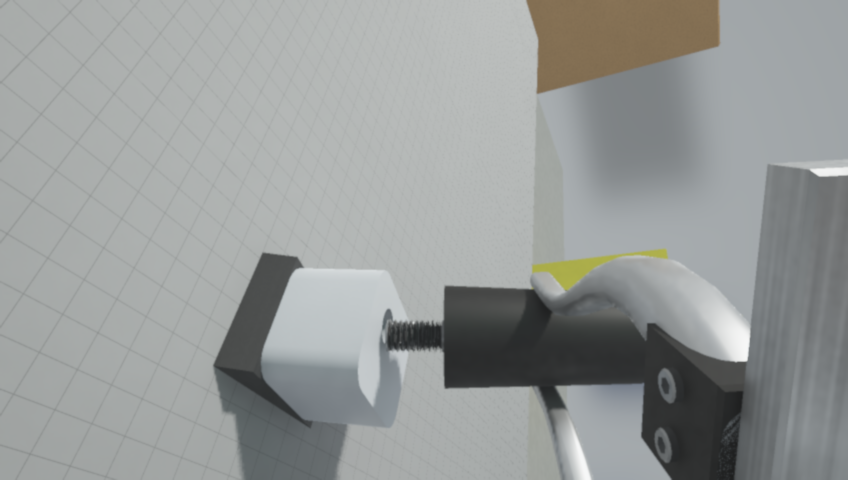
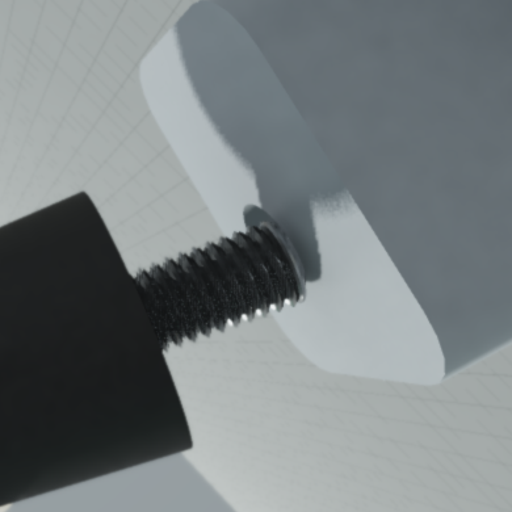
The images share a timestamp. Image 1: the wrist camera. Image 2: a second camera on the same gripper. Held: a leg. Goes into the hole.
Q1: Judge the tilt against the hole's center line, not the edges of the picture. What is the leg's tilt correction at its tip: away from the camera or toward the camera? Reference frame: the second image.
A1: The tip needs 6° away from the camera.
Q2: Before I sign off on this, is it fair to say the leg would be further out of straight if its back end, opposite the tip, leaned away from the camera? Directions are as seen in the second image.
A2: Yes
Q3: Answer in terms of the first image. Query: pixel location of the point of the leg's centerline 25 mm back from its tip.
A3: (470, 336)
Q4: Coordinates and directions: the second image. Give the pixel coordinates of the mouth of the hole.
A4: (273, 246)
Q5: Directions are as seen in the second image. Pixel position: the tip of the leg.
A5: (285, 260)
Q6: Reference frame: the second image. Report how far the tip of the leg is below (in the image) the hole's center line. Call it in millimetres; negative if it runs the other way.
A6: 2
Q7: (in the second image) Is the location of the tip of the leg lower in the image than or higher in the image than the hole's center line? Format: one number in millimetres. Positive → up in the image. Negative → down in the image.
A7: -2
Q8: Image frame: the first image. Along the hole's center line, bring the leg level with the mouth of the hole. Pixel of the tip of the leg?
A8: (384, 335)
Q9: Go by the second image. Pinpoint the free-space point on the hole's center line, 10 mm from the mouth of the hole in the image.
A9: (196, 288)
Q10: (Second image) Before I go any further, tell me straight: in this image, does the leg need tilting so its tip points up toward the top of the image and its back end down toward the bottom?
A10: Yes
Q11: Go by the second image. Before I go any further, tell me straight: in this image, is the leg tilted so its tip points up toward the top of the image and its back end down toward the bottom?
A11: No
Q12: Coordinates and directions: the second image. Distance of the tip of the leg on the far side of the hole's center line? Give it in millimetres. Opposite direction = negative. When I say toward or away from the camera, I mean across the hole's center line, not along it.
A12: -4
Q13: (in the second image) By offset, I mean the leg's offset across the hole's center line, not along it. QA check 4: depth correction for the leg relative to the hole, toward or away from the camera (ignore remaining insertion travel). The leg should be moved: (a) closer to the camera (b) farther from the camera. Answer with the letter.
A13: b
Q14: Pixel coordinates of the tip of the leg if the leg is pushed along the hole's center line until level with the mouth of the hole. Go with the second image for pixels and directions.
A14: (293, 256)
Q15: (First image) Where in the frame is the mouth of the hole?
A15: (387, 326)
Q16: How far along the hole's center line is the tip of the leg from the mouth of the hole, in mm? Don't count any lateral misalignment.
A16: 1 mm
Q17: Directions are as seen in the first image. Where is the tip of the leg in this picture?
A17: (387, 335)
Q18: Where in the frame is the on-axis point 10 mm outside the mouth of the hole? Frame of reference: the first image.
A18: (419, 328)
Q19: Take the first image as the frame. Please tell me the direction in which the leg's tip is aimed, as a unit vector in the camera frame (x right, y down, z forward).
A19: [-1.00, 0.00, 0.07]
